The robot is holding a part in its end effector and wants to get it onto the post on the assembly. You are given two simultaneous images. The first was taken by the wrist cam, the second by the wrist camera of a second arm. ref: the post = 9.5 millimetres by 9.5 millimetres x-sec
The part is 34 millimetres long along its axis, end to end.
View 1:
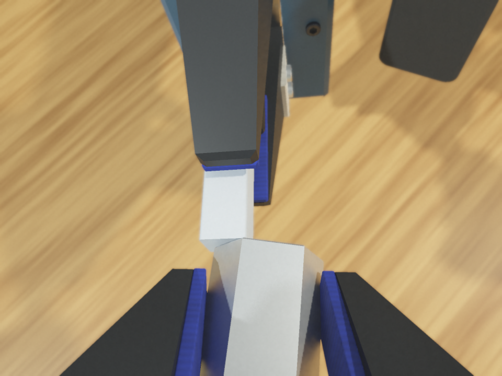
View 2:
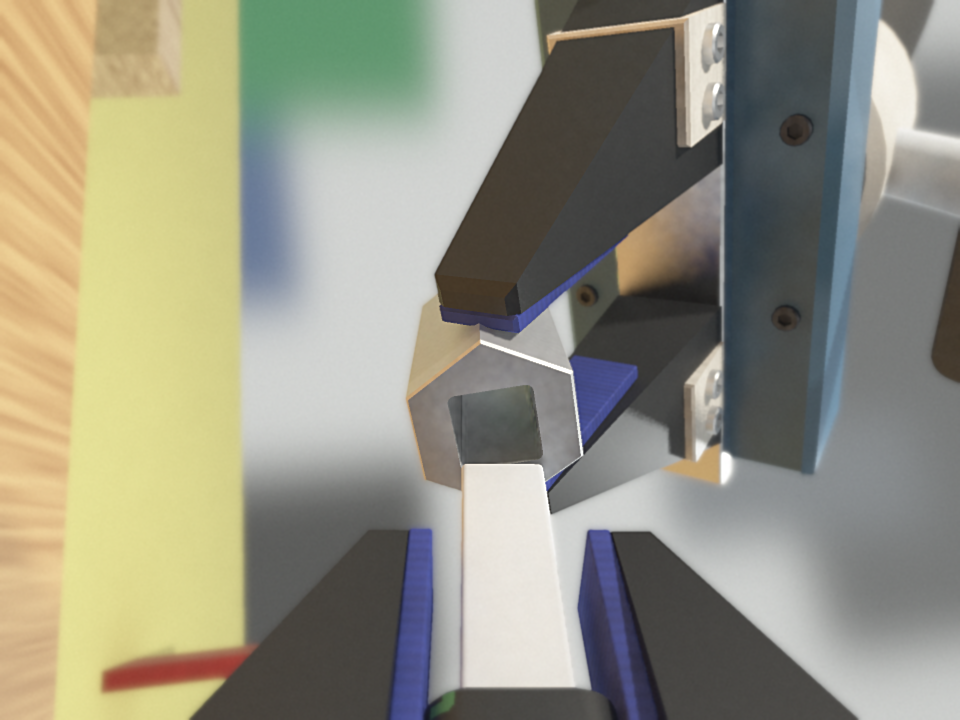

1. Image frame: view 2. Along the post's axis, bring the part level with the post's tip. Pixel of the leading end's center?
[496, 437]
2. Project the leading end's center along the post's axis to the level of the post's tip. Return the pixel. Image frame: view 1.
[269, 245]
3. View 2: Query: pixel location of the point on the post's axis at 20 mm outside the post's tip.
[495, 405]
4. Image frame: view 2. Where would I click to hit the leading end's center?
[496, 428]
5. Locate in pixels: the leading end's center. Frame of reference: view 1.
[269, 253]
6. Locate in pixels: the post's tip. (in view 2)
[501, 495]
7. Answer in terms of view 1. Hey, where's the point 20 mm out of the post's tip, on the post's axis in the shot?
[223, 352]
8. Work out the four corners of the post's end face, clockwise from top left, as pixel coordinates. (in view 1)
[198, 239], [246, 237], [253, 250], [210, 252]
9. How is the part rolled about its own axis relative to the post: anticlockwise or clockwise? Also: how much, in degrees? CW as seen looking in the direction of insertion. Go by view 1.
11 degrees clockwise
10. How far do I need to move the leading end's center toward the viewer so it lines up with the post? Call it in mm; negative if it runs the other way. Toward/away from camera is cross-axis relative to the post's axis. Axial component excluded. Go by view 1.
-0.6
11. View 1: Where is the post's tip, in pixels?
[227, 245]
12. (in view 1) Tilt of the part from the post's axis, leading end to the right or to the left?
Right
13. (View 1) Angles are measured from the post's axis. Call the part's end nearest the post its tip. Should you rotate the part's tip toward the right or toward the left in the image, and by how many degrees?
Toward the left, 6°
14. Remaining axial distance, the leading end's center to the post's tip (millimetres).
1.7 mm
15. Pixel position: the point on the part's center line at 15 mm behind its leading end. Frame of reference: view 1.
[261, 332]
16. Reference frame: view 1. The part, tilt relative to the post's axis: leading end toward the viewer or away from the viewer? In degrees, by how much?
1 degree toward
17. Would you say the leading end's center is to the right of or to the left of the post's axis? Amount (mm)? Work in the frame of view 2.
0.1 mm left
